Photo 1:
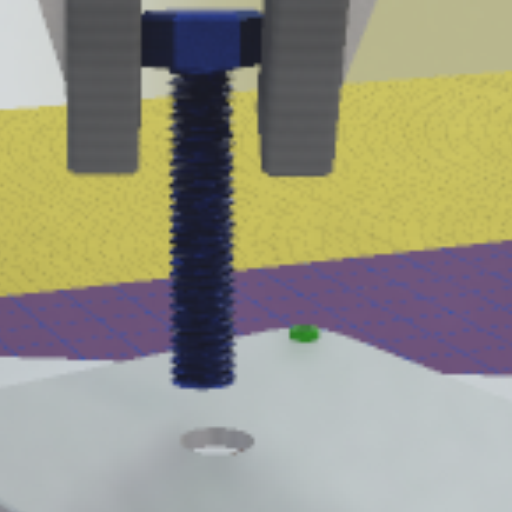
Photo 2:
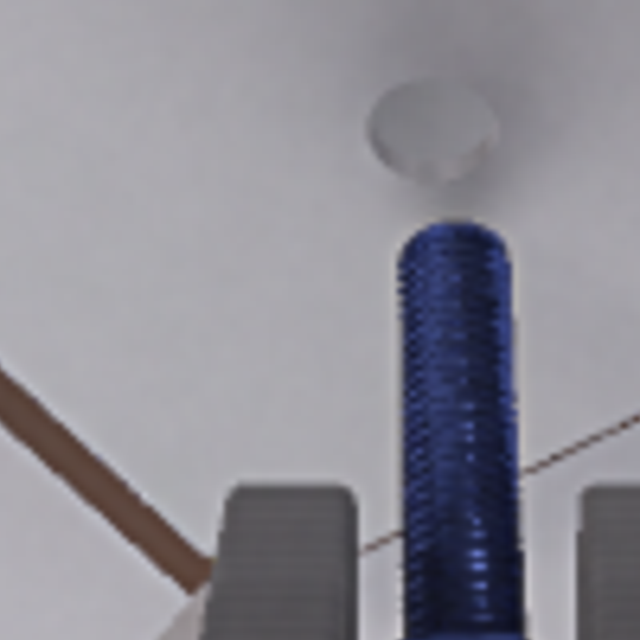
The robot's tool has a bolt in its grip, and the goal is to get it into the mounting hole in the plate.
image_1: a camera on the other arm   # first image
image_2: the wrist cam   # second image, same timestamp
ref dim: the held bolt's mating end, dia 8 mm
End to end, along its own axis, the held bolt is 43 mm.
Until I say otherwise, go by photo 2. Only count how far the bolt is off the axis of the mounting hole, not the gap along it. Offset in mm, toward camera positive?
-7.3 mm

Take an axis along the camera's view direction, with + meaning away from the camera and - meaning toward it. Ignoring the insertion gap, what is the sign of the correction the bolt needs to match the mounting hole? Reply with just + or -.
-

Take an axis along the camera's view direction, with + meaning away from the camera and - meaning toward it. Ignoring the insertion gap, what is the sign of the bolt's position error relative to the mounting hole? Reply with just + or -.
+

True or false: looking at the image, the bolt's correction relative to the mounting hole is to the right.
False

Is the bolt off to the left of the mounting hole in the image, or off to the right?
It's off to the right.

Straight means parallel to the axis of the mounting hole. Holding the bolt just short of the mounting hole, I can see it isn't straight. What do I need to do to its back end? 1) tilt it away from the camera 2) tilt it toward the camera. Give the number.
2
